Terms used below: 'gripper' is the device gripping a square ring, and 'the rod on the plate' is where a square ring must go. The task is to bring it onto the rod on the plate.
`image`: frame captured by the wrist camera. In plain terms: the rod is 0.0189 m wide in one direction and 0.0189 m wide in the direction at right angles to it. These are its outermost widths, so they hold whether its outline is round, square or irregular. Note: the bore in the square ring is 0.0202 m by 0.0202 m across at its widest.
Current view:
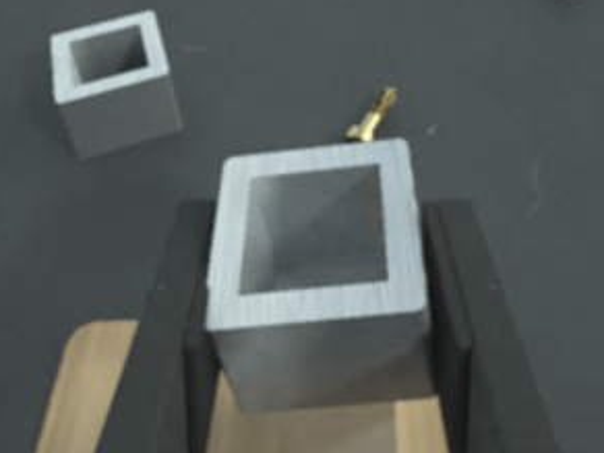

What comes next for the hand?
Swing the square ring's upper end 5° right, pivoting on its leading end. Shift the square ring 1 mm left. Then guide it straight on.

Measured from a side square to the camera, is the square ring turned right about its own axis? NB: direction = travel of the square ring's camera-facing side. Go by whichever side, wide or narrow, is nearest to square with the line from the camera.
No

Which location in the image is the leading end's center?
(336,312)

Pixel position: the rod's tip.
(329,320)

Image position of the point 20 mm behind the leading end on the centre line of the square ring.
(315,231)

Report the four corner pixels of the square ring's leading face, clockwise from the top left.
(253,243), (419,226), (440,399), (237,416)

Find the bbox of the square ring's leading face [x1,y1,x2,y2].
[237, 226, 440, 416]

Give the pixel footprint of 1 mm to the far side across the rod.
5.9

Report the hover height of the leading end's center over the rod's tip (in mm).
2 mm

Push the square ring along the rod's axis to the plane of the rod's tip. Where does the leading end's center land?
(337,318)
